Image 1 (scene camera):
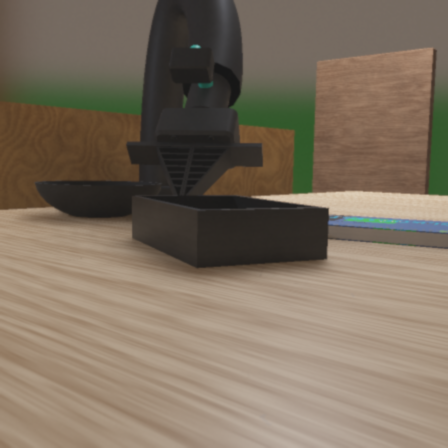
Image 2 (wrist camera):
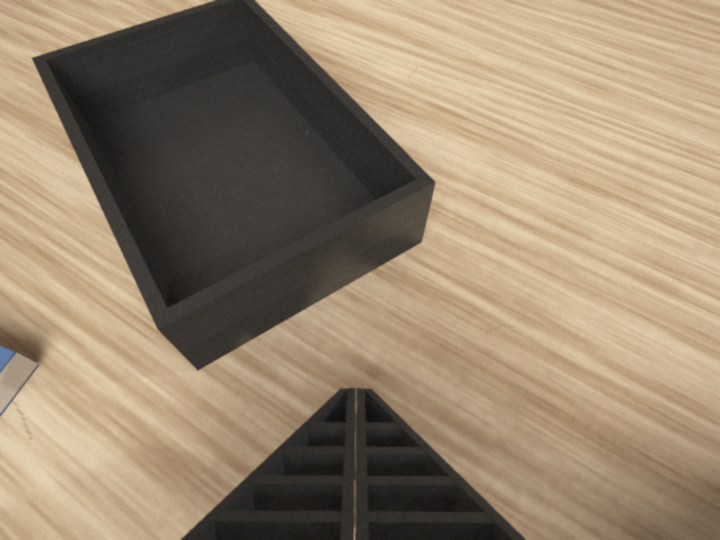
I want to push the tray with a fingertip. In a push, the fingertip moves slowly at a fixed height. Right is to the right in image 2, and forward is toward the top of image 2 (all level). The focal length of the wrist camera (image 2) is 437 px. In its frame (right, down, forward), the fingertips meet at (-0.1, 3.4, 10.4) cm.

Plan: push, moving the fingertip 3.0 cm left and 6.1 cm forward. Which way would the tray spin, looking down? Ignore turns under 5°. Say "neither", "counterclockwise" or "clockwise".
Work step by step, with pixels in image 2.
The push goes from (355, 413) to (258, 210).
In image 2, it goes mostly up.
The center of mass is at (228, 159). Projected to the push's height, it's at (221, 137).
The push's line passes through the center of mass.
Pushing up, through the center of mass, slides it with almost no turn.
Answer: neither

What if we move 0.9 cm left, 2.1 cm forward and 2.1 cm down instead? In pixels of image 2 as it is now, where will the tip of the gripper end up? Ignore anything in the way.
(327, 356)

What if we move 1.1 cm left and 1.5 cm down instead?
(314, 426)

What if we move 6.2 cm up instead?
(356, 288)
